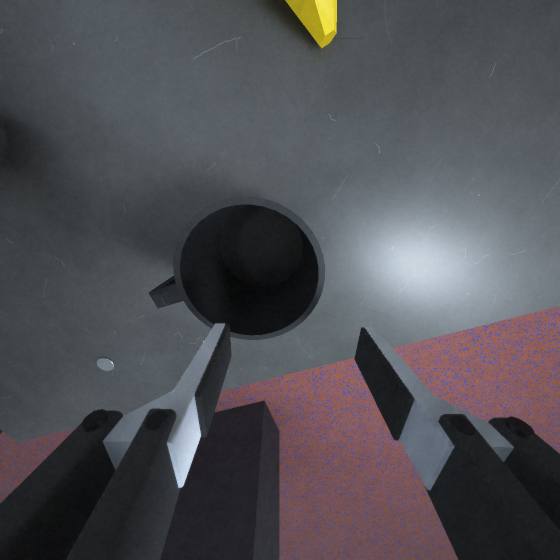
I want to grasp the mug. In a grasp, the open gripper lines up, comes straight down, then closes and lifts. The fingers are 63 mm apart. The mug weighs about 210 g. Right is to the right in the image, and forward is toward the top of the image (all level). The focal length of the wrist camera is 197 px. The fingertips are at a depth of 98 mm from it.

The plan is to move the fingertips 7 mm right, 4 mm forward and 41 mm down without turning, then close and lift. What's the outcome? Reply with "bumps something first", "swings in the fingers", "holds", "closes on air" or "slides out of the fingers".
holds

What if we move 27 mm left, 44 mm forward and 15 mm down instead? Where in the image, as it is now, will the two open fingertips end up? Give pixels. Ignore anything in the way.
(173, 245) and (302, 249)
